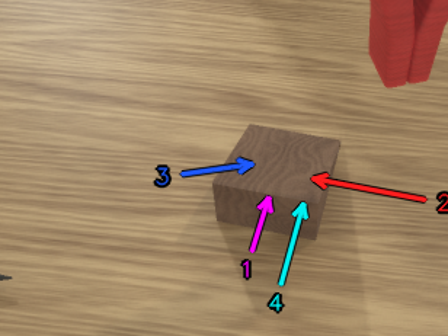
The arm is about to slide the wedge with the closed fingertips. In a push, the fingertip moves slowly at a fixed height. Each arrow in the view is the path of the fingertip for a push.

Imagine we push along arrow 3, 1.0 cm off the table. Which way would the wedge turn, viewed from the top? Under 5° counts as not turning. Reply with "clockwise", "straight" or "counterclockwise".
clockwise

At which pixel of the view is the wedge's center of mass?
(277, 181)

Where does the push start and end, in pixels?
From (182, 174) to (251, 164)
